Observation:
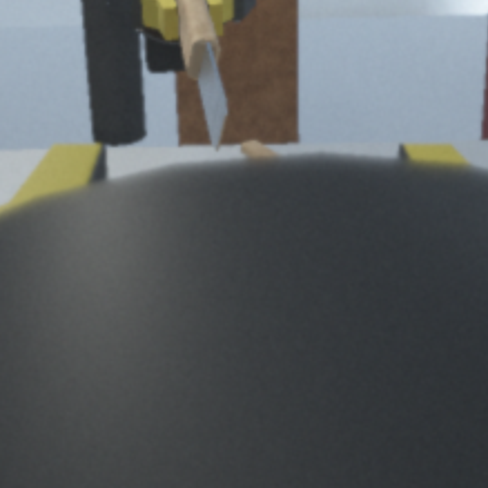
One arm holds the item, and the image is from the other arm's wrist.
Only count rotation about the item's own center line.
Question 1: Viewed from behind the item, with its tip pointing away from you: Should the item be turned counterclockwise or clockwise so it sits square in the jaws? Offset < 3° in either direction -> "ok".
clockwise
